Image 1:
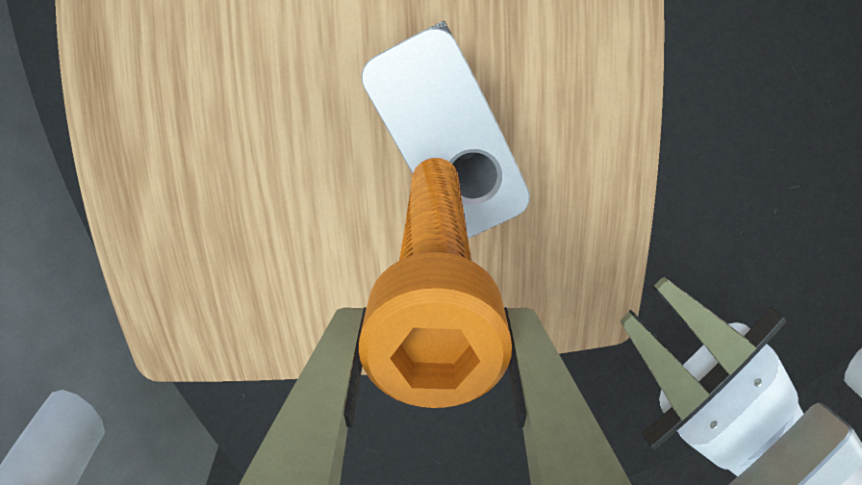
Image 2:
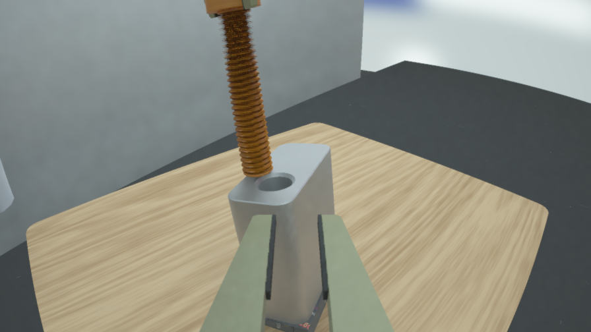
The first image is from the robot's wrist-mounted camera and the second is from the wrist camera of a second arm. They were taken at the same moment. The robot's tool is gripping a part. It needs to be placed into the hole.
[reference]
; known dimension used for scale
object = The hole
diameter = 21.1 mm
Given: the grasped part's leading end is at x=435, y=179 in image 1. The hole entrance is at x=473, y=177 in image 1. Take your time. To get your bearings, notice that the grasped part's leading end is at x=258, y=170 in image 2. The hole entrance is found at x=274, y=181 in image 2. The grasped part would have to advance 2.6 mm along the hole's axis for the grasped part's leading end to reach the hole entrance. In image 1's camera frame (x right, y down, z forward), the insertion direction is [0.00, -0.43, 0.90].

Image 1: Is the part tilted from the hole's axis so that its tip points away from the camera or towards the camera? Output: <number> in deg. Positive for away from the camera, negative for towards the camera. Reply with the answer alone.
0
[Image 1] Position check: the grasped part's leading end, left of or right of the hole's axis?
left
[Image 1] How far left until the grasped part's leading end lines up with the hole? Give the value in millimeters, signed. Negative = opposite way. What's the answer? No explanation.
-16.2
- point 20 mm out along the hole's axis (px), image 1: x=477, y=192
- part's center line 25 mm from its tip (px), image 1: x=435, y=199
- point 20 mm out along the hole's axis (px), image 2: x=270, y=150
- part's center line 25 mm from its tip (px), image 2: x=252, y=134
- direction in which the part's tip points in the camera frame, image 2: [0.11, 0.90, 0.42]
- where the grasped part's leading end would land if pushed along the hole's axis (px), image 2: x=258, y=174
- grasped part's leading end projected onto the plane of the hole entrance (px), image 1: x=435, y=177
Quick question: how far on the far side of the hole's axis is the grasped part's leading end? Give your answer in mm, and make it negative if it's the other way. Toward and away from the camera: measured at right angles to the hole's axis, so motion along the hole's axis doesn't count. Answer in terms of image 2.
13.6
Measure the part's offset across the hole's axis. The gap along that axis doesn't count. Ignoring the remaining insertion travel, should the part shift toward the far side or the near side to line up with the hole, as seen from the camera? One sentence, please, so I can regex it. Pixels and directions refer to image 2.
It should shift toward the near side.
